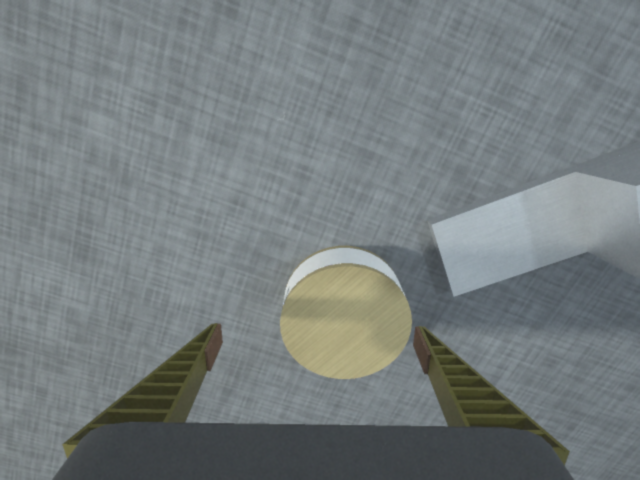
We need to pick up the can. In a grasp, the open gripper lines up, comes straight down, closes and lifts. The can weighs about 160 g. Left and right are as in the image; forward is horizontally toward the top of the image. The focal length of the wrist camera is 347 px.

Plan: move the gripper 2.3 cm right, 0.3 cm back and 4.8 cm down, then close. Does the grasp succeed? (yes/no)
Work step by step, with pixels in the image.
Open fingertips: [275, 294] and [429, 296]
Their height above the table: 1.6 cm
Way in: clear.
The fingers overlap it by 1.9 cm from their tips.
Width at the pads: 8.3 cm
Once gripped, the pads press on it about 10° from head-on.
Weight: about 160 g
Center of mass: [344, 311], 1.2 cm horizontally from the middle of where it's gripped
The pads can hold that.
Answer: yes

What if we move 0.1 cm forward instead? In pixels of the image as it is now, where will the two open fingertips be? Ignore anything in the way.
[222, 331] and [414, 334]

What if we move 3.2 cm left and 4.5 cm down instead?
[192, 293] and [349, 295]
